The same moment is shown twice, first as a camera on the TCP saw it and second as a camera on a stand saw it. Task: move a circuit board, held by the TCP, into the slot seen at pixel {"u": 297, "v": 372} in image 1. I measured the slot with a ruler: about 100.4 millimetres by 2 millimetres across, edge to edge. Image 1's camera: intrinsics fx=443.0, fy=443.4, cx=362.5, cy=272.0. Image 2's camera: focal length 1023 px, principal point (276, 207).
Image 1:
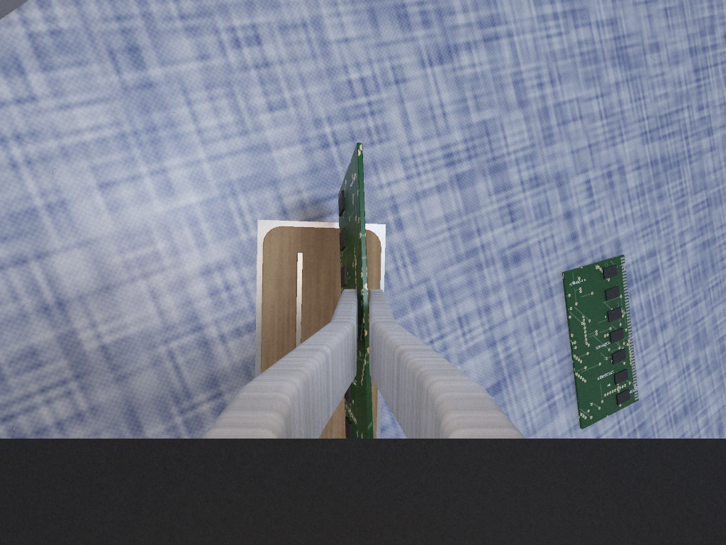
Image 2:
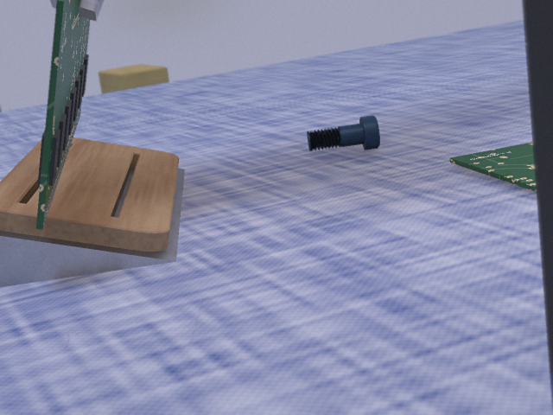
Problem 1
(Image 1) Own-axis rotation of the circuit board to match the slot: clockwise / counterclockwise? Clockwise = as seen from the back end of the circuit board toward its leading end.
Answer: clockwise
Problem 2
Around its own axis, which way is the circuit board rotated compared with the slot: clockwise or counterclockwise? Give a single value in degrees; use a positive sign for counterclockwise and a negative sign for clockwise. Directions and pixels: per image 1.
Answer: 2
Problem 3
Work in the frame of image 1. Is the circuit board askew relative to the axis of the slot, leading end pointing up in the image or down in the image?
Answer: down
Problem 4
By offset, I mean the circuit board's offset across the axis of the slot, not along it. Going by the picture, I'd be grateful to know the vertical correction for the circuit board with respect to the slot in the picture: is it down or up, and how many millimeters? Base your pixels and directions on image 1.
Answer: Down, 25 mm
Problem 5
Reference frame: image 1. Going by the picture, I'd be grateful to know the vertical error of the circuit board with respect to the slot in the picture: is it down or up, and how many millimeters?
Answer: Up, 25 mm
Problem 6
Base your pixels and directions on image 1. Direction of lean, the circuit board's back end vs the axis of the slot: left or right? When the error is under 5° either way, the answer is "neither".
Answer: neither
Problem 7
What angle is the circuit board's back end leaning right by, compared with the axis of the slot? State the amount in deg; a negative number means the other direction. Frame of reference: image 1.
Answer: 1
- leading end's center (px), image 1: (343, 314)
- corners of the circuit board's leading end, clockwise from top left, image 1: (338, 201), (342, 201), (349, 433), (345, 433)
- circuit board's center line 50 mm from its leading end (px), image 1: (362, 312)
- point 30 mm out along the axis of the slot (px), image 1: (297, 394)
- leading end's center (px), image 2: (61, 164)
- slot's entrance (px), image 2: (127, 179)
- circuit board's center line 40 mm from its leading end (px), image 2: (75, 27)
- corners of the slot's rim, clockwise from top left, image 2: (134, 153), (139, 154), (118, 215), (110, 214)
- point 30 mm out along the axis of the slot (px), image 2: (140, 86)
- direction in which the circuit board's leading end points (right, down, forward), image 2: [-0.16, 0.93, 0.34]
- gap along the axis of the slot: 7 mm
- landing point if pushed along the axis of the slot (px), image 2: (58, 187)
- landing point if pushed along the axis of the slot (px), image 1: (342, 312)
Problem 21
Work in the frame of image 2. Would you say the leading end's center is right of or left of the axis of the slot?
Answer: left
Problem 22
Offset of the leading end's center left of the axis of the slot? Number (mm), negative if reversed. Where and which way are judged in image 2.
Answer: 20
